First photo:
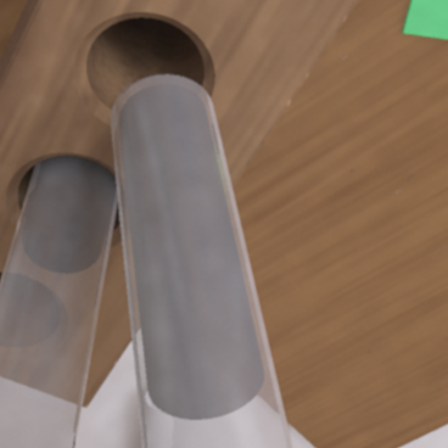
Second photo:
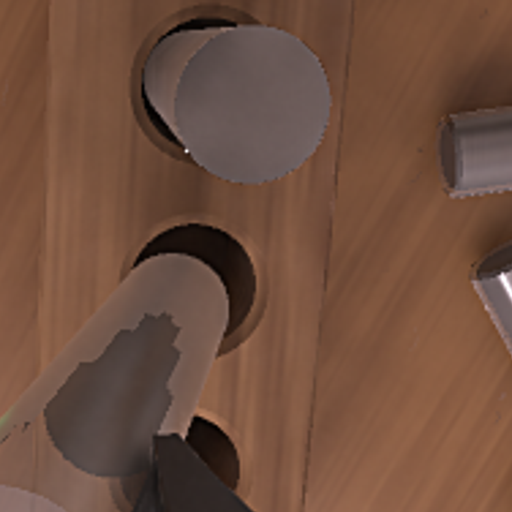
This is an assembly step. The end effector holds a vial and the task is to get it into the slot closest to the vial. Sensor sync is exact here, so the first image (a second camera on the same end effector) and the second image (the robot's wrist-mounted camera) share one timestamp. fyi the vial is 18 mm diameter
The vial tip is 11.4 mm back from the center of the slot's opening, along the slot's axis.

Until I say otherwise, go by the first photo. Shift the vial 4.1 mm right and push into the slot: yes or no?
No. That move goes the wrong way. Swing the vial's tail end 10° left and 3° to the near side, pivoting on its tip. Shift the vial 4.1 mm left. Then guide it straight in.
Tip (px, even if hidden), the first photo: (162, 114)
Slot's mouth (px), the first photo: (144, 76)
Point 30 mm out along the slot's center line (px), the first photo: (128, 169)
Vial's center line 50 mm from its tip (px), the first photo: (197, 331)
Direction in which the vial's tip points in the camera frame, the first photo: [-0.15, -0.62, 0.77]
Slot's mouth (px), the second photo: (193, 288)
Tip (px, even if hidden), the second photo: (173, 307)
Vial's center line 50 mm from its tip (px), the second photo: (122, 393)
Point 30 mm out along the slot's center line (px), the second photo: (209, 331)
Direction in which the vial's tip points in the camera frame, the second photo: [0.20, -0.24, 0.95]
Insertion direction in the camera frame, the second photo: [0.02, -0.25, 0.97]
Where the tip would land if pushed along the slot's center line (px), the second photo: (169, 292)
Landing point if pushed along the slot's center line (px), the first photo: (166, 81)
